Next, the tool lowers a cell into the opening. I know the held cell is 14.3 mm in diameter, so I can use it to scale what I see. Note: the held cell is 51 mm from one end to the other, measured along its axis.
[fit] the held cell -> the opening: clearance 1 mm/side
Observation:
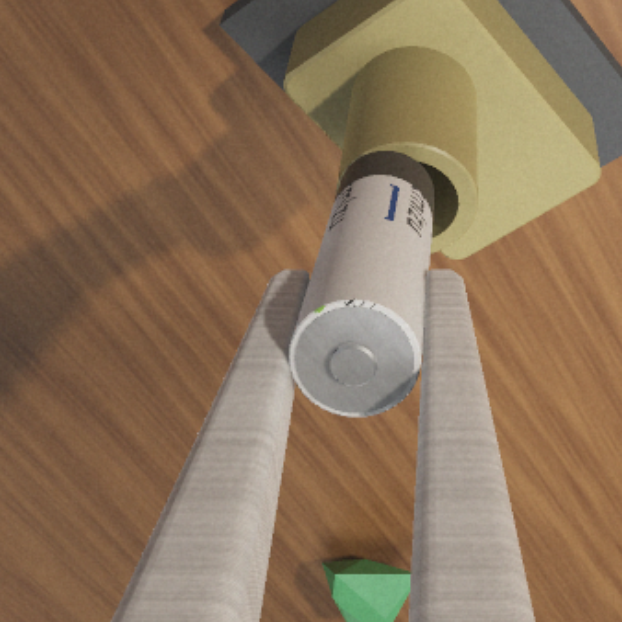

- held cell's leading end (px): (386, 195)
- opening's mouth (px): (406, 202)
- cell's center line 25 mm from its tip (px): (373, 264)
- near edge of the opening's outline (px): (410, 160)
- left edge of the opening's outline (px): (354, 198)
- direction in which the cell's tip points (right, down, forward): [0.00, -0.32, 0.95]
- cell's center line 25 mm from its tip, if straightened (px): (375, 309)
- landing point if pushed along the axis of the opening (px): (389, 167)
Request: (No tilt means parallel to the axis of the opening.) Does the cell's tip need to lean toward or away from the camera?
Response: It needs to lean toward the camera.
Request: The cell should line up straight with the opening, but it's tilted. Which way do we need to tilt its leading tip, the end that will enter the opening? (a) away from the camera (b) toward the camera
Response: b
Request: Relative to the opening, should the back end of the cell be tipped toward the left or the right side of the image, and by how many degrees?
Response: Toward the right side, 2 degrees
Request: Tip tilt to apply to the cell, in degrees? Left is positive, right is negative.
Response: +2°
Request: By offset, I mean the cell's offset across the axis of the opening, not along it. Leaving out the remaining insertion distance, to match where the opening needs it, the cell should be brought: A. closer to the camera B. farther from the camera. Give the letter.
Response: B
